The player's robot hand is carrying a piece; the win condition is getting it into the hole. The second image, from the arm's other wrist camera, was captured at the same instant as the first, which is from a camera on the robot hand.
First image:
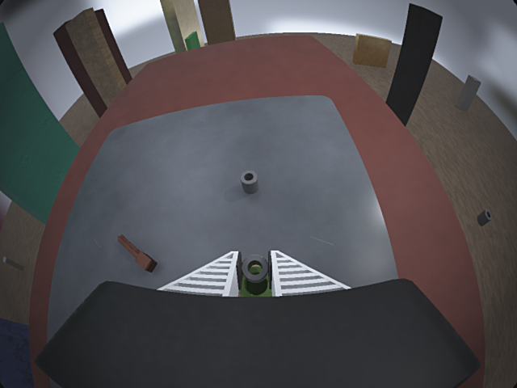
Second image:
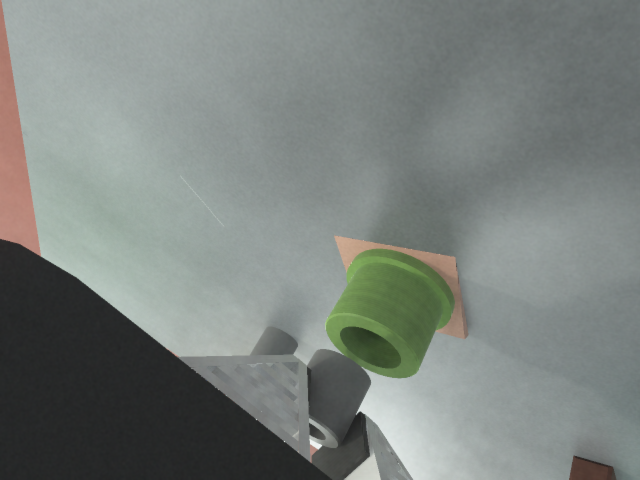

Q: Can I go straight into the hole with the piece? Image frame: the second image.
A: No. Shift the piece 3 mm right and 7 mm towards the camera. Then push it straight in.
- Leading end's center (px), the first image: [255, 271]
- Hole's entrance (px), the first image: [256, 283]
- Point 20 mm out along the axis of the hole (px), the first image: [254, 281]
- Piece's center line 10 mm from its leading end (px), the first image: [255, 269]
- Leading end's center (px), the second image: [342, 369]
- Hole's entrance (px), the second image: [369, 348]
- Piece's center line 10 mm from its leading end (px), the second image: [321, 406]
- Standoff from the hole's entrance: 5 mm
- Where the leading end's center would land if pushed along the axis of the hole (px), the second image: [351, 352]
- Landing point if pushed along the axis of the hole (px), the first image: [256, 272]
